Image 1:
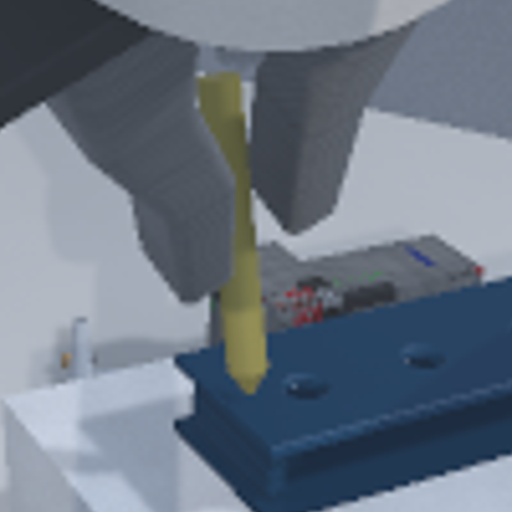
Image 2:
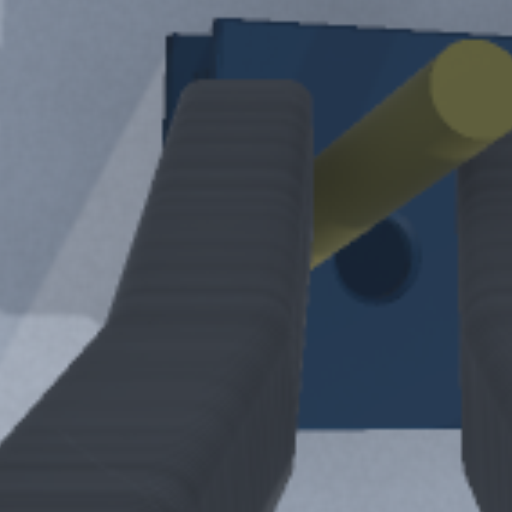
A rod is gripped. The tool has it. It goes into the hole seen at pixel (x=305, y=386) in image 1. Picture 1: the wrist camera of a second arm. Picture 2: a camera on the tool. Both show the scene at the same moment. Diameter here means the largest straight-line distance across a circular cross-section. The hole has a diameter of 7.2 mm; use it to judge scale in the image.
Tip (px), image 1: (249, 391)
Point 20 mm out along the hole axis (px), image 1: (313, 280)
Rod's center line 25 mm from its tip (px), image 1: (235, 247)
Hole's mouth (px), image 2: (376, 255)
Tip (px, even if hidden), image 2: (262, 253)
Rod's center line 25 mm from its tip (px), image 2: (354, 183)
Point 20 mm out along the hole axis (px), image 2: (470, 250)
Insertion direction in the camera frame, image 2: [-0.39, 0.22, 0.89]
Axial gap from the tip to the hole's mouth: 1.8 mm
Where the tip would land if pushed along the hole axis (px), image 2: (255, 254)
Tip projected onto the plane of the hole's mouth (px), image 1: (249, 401)

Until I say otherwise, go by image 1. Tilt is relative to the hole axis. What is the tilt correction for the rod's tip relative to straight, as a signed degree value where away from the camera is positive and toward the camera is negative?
+7°

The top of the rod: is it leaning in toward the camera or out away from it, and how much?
Out away from the camera, 7 degrees

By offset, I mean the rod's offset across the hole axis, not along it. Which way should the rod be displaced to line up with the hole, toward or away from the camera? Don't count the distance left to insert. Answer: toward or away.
away
